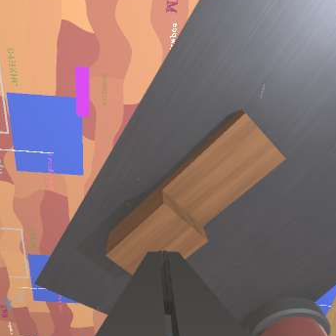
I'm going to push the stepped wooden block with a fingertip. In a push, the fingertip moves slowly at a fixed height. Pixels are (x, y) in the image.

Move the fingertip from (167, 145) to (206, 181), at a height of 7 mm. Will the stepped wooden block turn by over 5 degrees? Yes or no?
Yes
